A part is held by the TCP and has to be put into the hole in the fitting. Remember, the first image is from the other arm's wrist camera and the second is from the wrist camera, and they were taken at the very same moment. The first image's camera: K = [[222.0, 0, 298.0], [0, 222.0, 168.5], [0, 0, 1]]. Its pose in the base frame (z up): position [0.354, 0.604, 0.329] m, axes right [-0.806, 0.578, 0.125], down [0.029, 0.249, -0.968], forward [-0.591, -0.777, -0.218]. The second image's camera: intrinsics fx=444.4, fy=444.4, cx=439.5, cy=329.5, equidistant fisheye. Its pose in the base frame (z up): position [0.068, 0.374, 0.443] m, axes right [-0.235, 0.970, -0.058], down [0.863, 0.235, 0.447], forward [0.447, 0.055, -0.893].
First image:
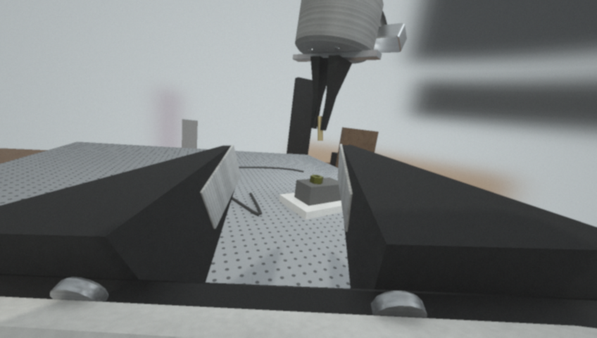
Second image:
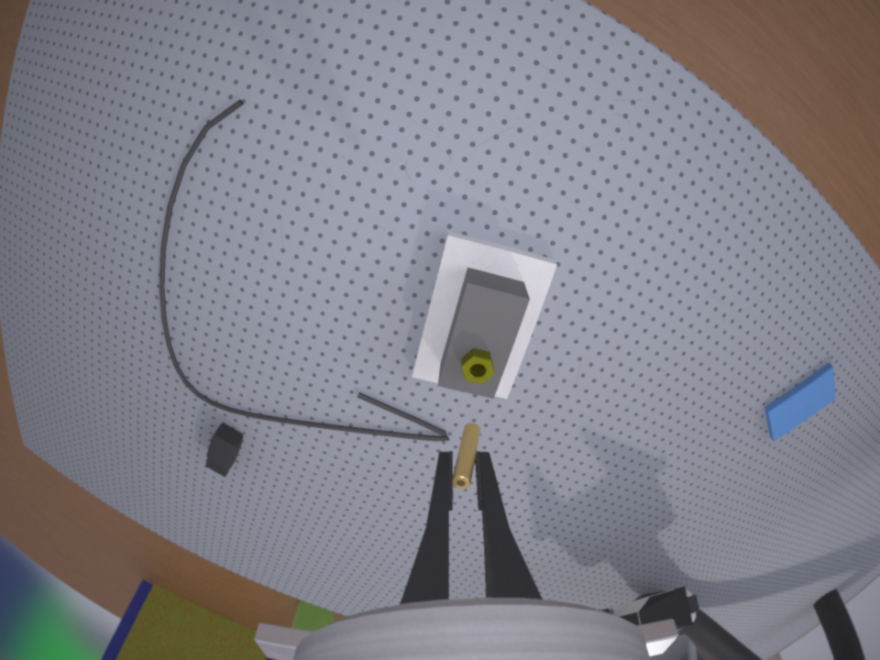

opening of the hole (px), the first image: (317, 176)
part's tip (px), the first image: (320, 140)
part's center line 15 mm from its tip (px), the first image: (320, 127)
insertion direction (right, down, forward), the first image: [-0.12, 0.97, 0.22]
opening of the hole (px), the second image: (477, 371)
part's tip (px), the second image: (472, 429)
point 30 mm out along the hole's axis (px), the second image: (478, 408)
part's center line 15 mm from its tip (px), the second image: (466, 455)
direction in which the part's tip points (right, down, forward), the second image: [0.19, -0.48, 0.85]
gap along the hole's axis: 43.3 mm
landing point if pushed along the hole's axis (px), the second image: (472, 371)
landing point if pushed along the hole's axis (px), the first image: (315, 175)

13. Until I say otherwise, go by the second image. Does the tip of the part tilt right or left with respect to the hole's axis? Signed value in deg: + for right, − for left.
8

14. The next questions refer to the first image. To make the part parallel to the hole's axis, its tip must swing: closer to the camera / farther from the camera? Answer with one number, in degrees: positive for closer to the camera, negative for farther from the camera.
-2

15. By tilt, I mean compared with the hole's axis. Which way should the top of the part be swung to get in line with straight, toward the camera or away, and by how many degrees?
Toward the camera, 2°
